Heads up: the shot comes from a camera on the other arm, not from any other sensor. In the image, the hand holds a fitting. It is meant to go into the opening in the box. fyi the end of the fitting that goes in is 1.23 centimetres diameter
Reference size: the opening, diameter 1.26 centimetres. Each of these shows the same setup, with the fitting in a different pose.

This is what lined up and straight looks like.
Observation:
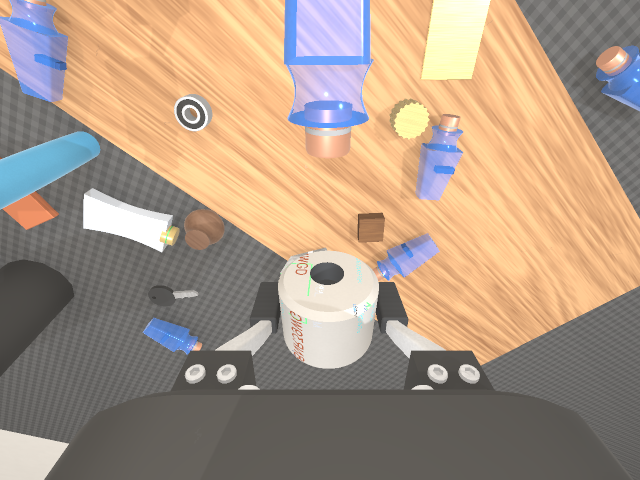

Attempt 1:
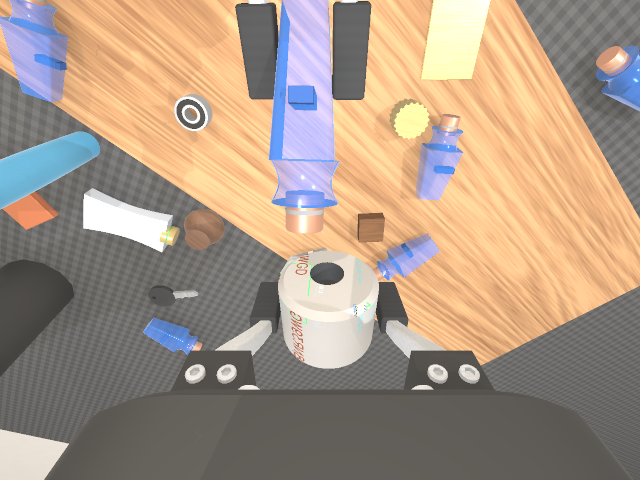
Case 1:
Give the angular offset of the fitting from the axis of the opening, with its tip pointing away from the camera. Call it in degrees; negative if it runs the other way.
-19

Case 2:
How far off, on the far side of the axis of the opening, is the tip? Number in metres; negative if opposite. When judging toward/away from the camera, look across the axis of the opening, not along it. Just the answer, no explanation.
-0.0004

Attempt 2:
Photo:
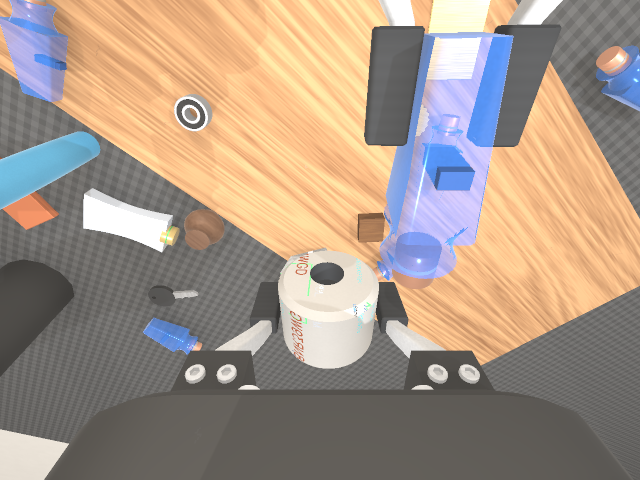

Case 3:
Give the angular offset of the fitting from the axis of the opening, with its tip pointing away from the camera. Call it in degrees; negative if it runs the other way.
2

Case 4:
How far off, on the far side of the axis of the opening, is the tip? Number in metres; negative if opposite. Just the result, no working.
-0.0087

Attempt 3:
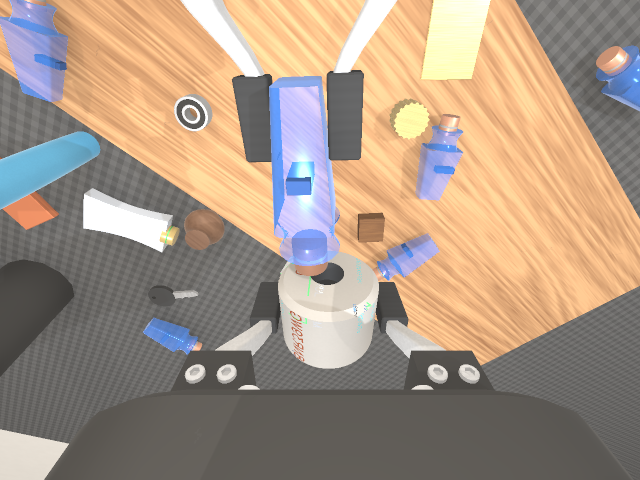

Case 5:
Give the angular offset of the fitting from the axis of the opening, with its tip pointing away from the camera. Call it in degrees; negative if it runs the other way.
1

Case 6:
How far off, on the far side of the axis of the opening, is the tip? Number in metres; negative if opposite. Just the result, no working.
0.0026

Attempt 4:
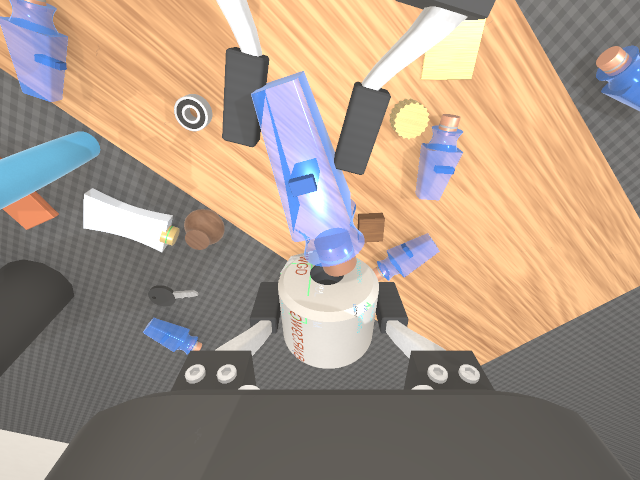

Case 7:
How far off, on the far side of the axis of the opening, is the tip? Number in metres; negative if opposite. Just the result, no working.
-0.0002

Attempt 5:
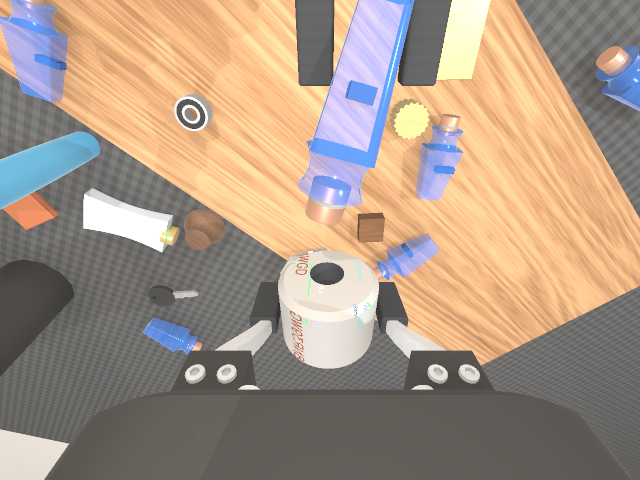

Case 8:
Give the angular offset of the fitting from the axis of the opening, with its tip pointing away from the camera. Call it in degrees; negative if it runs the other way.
-8

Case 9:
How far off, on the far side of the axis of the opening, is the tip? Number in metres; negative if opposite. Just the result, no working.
0.0024

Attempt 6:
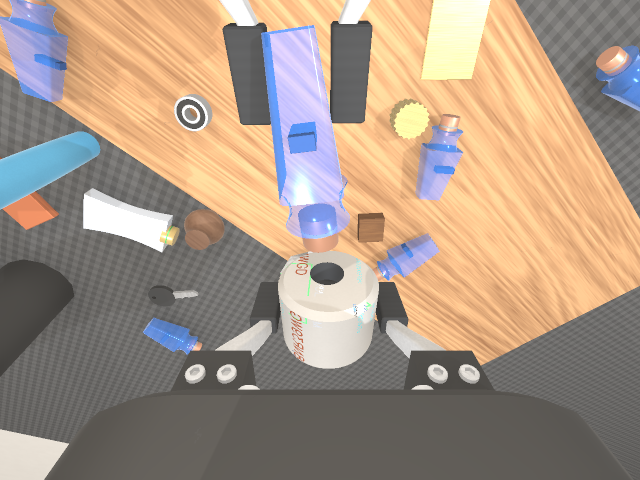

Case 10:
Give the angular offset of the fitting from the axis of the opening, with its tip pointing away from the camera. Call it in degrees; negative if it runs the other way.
-1

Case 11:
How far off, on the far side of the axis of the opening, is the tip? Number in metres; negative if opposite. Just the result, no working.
0.0016

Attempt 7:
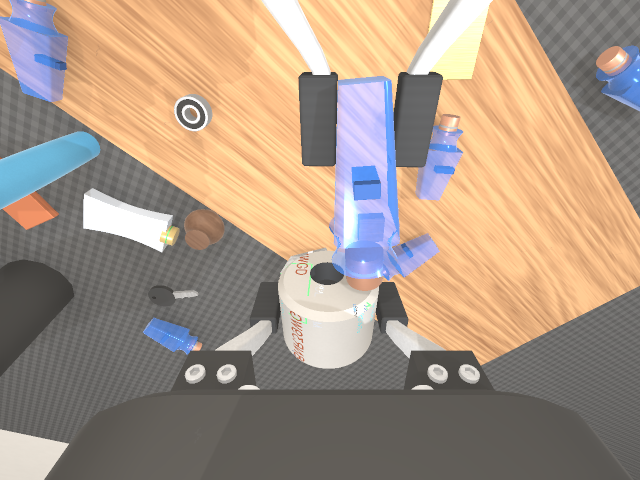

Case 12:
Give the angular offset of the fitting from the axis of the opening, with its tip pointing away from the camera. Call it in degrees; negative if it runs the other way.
-3

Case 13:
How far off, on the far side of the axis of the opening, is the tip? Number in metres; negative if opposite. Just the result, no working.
-0.0049
